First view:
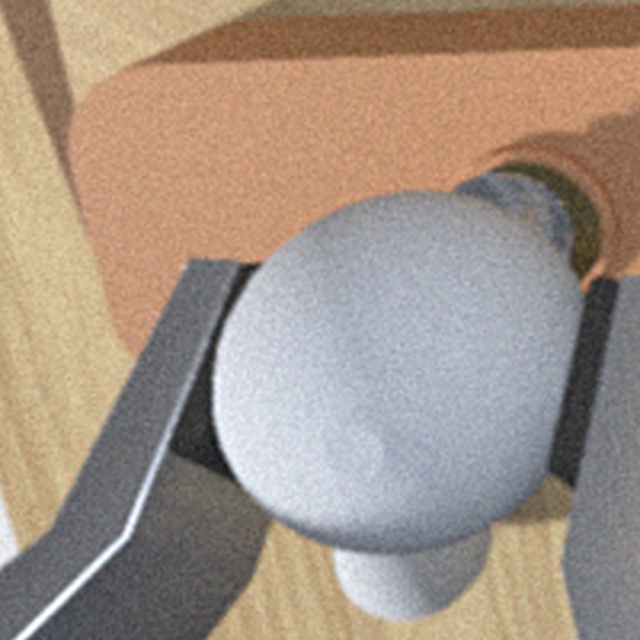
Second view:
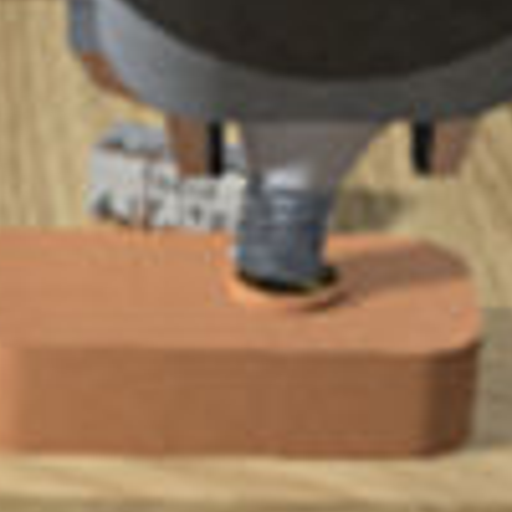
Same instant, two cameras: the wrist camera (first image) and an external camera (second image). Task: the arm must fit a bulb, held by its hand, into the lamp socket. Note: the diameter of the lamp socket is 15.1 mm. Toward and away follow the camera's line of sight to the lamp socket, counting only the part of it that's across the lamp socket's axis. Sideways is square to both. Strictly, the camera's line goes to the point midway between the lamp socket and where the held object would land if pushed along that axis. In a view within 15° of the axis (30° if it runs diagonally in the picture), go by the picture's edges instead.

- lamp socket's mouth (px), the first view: (528, 231)
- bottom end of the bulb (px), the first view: (505, 235)
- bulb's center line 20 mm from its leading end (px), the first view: (451, 313)
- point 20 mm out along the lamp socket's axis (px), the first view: (448, 332)
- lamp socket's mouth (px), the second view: (288, 274)
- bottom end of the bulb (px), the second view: (275, 265)
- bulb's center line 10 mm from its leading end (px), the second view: (288, 200)
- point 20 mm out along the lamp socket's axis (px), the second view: (296, 146)
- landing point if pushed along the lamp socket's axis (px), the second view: (274, 273)
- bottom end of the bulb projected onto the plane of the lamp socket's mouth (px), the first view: (509, 230)

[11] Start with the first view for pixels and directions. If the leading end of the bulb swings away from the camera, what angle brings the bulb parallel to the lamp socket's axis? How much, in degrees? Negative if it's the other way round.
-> -10

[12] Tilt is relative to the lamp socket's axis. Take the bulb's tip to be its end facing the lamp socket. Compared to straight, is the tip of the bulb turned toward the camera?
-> No

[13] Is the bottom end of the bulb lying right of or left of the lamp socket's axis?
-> left

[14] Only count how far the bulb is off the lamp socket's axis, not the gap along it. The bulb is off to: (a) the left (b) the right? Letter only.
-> a

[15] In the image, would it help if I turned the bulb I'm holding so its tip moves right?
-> Yes

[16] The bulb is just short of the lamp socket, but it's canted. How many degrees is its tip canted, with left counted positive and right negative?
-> +2°

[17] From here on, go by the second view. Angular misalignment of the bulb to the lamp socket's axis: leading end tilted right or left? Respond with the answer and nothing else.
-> left

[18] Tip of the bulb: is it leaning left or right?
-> Left.
